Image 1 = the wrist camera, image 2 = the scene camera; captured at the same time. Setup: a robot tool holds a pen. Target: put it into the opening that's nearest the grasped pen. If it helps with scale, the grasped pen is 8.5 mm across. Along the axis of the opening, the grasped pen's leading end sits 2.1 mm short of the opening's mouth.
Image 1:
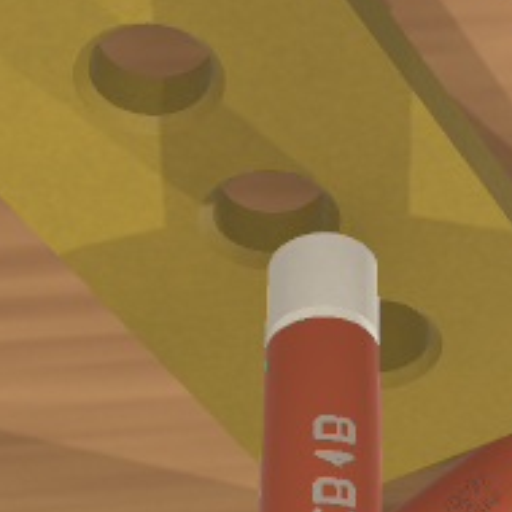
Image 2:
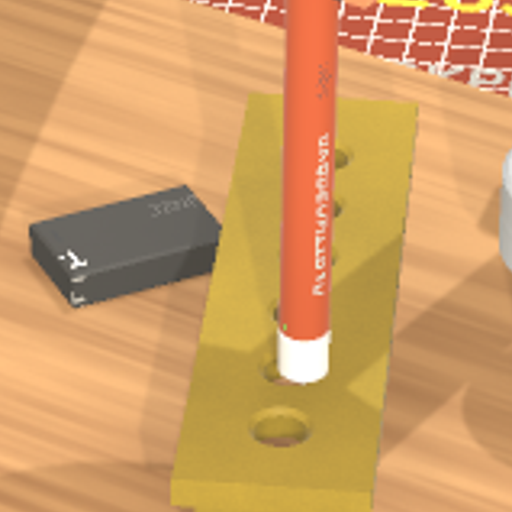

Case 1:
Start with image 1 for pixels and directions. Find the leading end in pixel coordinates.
(323, 260)
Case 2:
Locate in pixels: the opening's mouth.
(269, 220)
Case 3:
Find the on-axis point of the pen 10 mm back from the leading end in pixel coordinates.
(321, 360)
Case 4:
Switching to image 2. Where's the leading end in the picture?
(303, 371)
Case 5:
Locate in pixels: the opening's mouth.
(290, 366)
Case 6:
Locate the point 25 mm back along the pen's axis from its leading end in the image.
(306, 248)
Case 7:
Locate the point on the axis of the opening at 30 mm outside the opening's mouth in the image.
(293, 217)
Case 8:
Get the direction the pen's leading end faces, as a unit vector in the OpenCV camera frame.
[-0.02, 0.83, 0.56]
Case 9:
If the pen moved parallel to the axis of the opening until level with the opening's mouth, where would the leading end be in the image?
(302, 382)
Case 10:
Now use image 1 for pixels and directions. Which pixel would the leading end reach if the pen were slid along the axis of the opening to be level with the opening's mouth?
(323, 241)
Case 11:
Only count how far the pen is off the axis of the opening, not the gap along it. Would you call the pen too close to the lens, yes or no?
No
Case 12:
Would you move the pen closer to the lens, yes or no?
Yes
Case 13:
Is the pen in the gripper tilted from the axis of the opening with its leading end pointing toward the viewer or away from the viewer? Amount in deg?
1 deg toward
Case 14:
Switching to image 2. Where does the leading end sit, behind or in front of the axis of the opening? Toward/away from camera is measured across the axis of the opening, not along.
in front
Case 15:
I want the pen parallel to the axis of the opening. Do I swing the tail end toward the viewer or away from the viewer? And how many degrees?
1 deg away
